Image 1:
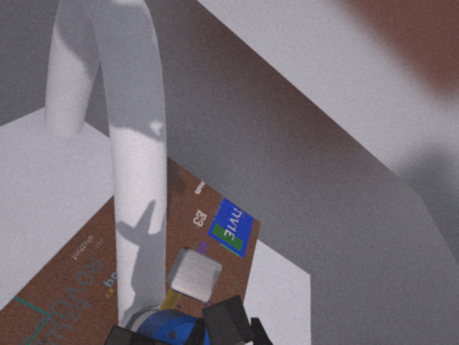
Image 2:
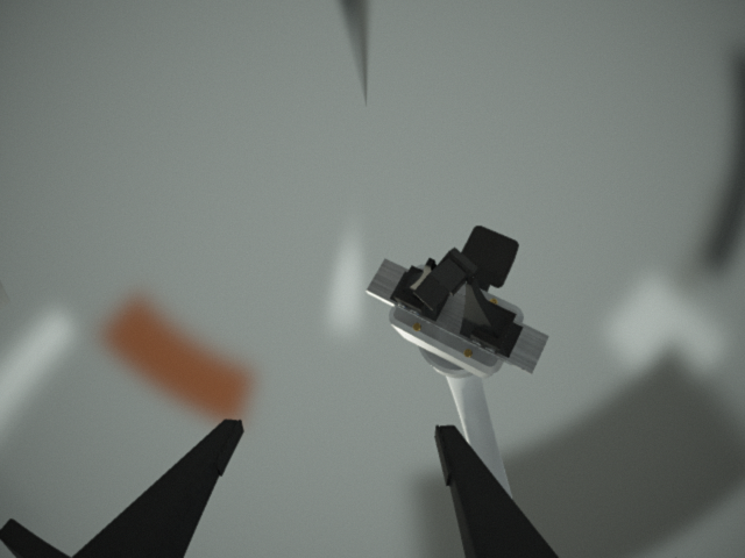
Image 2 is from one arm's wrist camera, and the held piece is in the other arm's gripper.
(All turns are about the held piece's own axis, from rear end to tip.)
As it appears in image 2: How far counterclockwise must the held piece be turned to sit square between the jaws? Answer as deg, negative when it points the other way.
+20
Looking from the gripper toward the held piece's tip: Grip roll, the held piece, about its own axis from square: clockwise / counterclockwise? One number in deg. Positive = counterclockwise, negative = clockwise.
+20
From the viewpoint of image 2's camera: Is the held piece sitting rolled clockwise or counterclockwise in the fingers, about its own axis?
Clockwise
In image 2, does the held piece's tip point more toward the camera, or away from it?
Toward
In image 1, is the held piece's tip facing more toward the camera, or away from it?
Away
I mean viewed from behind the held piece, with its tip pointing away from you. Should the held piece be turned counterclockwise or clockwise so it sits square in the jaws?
Clockwise
